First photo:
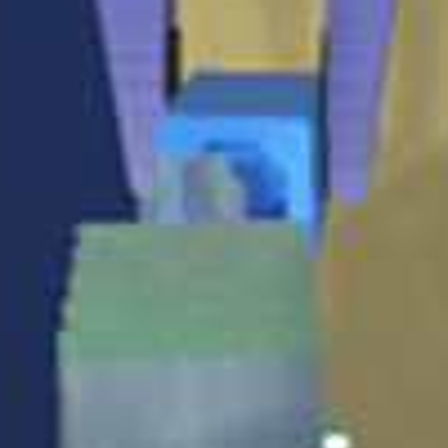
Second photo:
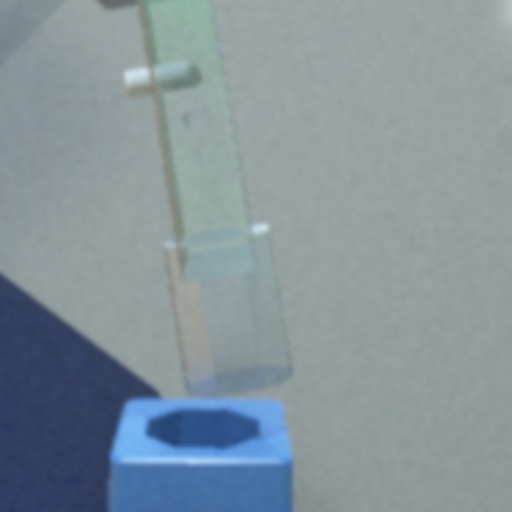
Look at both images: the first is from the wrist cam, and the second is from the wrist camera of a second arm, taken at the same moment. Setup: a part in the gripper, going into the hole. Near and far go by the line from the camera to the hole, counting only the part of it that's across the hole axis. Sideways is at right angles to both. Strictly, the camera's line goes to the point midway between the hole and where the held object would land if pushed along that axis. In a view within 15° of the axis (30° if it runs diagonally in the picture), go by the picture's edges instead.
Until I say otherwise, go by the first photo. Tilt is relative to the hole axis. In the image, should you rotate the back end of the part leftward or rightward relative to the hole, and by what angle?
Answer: Leftward, 10°
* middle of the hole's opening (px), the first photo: (233, 195)
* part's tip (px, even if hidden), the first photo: (192, 205)
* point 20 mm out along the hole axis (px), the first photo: (208, 252)
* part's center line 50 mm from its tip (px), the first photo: (195, 406)
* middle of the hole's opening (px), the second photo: (202, 426)
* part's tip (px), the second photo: (240, 381)
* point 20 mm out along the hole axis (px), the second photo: (204, 252)
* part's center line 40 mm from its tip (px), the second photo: (185, 47)
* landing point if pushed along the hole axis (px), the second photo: (239, 427)
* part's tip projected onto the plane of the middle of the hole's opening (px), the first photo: (199, 192)
